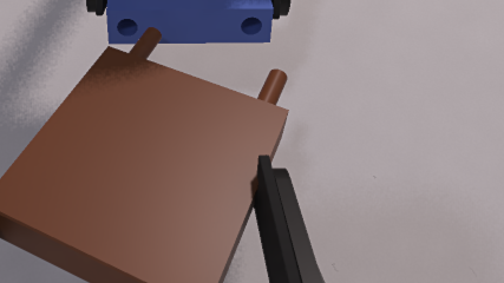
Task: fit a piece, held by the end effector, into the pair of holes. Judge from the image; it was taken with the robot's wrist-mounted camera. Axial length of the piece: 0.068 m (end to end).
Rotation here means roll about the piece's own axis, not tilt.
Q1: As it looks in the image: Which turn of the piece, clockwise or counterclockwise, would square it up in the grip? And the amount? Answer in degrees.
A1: Counterclockwise, 4 deg

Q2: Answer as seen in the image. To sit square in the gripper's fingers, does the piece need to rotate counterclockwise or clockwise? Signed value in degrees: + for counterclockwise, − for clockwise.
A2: +4

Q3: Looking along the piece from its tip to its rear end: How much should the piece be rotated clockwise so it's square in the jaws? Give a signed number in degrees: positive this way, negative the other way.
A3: +4

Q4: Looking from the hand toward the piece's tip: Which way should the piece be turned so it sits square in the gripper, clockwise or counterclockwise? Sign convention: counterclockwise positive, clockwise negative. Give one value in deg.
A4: +4

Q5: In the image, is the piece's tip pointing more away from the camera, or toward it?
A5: Away
